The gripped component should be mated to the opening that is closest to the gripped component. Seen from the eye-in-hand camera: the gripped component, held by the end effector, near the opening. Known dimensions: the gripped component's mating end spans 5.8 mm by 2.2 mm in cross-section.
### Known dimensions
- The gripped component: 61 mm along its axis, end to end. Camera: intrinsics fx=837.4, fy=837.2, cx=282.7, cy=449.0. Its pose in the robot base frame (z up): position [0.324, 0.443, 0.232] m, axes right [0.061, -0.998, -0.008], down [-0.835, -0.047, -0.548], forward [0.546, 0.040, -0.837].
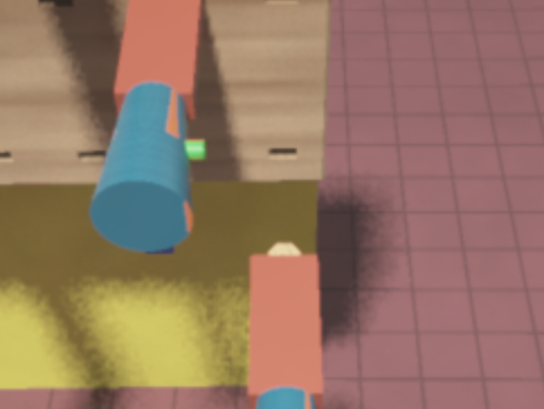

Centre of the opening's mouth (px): (282, 153)
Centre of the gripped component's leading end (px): (284, 245)
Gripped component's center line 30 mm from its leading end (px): (285, 372)
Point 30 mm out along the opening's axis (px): (284, 255)
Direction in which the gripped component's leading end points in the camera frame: [-0.01, -0.84, 0.53]
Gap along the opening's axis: 30 mm
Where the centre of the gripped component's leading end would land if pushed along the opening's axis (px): (282, 144)
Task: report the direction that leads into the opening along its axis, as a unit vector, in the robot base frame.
[1.00, 0.07, 0.00]
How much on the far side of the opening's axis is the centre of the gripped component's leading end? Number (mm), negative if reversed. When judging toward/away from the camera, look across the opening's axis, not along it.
-2
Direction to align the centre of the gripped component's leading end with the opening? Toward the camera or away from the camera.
Away
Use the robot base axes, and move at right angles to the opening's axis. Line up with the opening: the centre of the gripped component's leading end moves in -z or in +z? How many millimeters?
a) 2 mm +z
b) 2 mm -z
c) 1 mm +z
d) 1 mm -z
b
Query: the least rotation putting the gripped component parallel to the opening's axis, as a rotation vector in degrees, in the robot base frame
[0, 1, 0]
